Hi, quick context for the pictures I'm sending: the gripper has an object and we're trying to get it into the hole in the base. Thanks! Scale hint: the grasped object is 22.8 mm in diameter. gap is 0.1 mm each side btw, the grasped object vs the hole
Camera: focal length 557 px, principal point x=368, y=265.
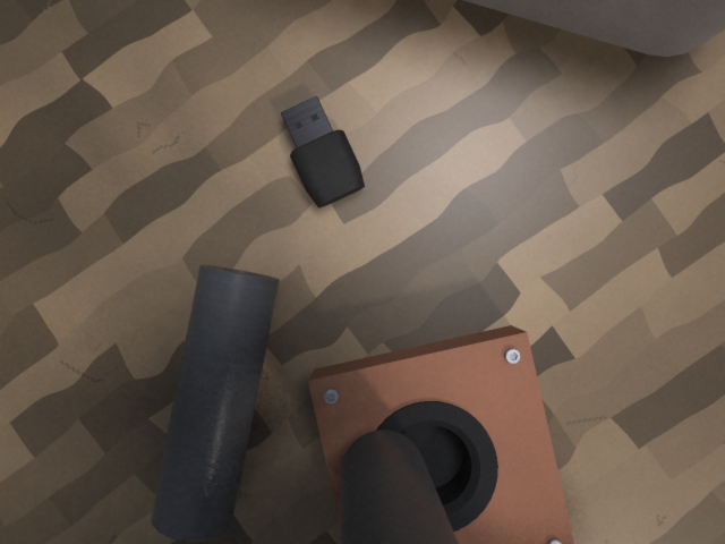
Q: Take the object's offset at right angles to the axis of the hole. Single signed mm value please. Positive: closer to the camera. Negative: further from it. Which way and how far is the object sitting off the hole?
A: 3

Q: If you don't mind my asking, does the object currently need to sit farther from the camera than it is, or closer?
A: farther

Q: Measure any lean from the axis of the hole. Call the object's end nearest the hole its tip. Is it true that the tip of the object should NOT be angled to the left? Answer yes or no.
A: yes

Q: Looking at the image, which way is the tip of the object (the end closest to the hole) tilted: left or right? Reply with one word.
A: left
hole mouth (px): x=431, y=469
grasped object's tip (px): x=382, y=471
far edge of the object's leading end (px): x=390, y=512
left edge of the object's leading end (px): x=341, y=480
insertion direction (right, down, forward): [0.00, 0.00, 1.00]
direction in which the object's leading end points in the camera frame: [-0.05, 0.00, 1.00]
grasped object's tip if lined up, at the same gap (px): x=432, y=472
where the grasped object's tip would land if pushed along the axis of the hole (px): x=382, y=468
